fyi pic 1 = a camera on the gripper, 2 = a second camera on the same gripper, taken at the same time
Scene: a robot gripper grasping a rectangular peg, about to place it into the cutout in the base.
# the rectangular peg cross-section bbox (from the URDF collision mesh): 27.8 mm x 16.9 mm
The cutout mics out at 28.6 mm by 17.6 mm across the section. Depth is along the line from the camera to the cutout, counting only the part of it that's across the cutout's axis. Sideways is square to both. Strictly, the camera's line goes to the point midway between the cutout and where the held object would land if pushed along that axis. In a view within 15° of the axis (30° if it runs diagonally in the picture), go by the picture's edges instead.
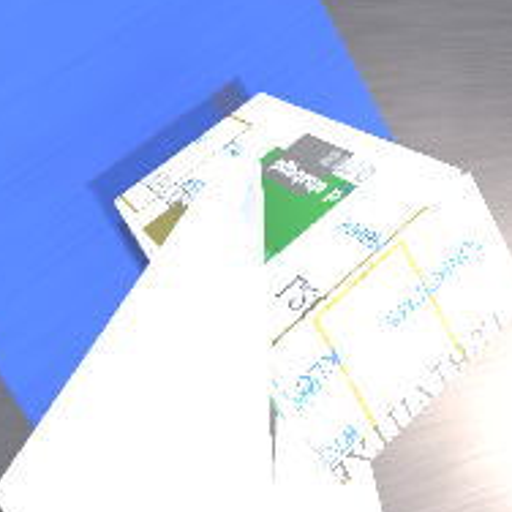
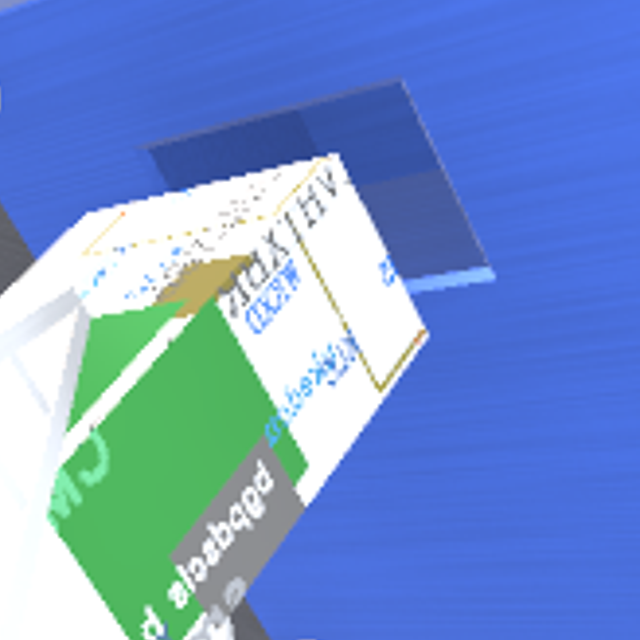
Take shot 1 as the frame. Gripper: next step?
It's lined up and straight, so guide it straight in.
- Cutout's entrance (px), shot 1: x=192, y=174
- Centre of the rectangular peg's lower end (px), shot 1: x=215, y=188
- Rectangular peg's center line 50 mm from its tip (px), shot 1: x=397, y=315
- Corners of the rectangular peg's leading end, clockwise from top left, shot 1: x=113, y=201, x=260, y=92, x=307, y=177, x=168, y=290
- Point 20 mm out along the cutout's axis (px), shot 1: x=241, y=208
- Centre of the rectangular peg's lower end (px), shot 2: x=251, y=272
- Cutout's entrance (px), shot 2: x=307, y=210
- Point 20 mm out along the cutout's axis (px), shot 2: x=189, y=346
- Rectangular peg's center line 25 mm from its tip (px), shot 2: x=85, y=463
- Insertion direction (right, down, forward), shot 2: [0.46, -0.62, 0.64]
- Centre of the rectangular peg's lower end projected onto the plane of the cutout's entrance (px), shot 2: x=305, y=210
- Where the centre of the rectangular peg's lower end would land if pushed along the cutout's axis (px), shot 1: x=193, y=173
